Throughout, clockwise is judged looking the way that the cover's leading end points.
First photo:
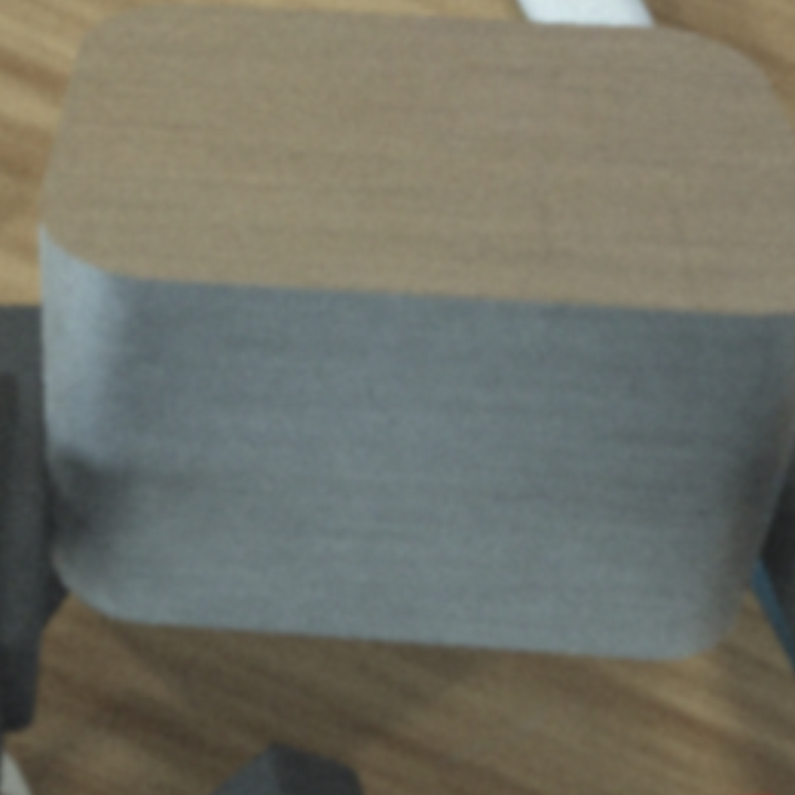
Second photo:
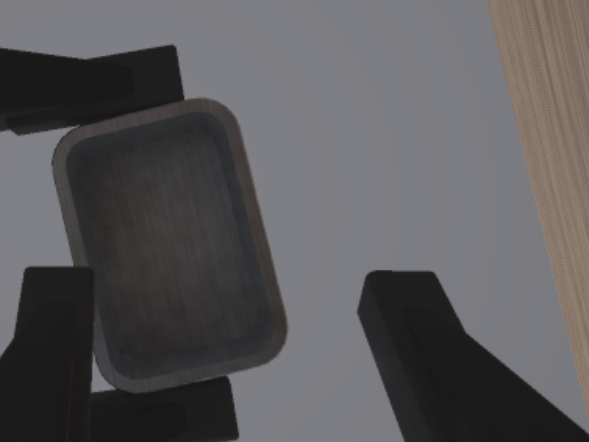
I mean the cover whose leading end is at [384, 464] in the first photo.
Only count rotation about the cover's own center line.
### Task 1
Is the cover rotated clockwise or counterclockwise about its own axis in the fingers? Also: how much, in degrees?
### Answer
clockwise, 4 degrees
